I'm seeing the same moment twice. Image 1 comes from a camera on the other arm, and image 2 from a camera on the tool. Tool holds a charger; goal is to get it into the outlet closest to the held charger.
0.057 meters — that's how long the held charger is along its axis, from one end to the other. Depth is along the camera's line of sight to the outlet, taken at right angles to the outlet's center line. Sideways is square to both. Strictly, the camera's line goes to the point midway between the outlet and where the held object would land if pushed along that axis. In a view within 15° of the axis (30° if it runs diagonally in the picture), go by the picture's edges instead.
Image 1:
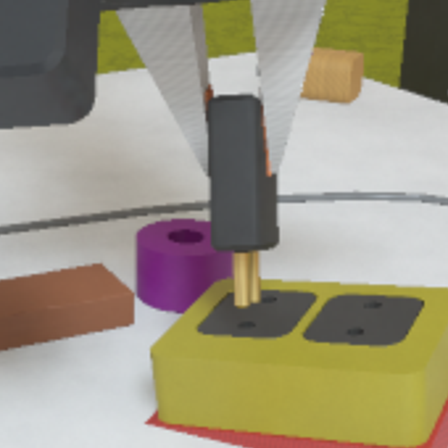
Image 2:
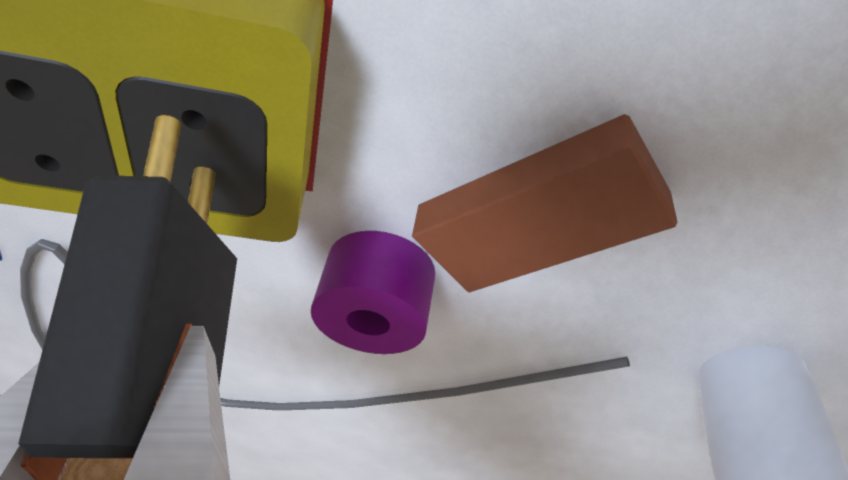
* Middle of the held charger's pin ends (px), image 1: (248, 305)
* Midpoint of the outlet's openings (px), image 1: (257, 312)
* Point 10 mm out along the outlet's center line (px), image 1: (254, 280)
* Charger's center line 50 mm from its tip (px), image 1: (243, 127)
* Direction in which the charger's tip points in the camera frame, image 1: [0.03, 1.00, 0.09]
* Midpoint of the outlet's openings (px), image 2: (197, 155)
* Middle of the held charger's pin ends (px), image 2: (188, 146)
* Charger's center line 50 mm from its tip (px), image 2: (138, 410)
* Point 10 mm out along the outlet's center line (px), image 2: (184, 188)
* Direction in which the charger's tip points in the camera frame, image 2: [0.01, -0.93, 0.36]
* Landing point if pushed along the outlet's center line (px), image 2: (195, 130)
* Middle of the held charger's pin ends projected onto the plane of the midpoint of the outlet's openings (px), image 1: (249, 321)
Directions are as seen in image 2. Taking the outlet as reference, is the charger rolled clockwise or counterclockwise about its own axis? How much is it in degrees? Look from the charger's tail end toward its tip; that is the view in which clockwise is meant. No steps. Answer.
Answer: Counterclockwise, 11.7°
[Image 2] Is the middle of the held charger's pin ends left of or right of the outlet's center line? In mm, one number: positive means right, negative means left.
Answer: -2
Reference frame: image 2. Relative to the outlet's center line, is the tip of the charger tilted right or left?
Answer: Left
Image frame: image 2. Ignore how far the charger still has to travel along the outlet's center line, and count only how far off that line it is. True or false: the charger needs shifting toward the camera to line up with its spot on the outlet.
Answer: False
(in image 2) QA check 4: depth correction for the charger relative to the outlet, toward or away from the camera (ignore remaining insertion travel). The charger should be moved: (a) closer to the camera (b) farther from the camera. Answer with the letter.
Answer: b
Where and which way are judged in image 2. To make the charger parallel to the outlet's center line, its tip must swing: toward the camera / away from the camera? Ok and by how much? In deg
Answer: Away, 16.7°
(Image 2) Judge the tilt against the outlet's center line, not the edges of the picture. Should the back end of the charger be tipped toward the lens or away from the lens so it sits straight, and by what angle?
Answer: Toward the lens, 16.7°
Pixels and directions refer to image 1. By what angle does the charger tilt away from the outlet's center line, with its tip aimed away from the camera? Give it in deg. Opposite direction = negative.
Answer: -18.7
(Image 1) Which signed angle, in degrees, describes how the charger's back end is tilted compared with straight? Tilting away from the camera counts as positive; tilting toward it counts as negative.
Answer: +18.7°
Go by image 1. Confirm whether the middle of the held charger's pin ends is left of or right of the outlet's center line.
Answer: Left
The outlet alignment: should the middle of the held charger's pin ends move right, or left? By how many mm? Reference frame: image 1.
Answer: Right, 3 mm
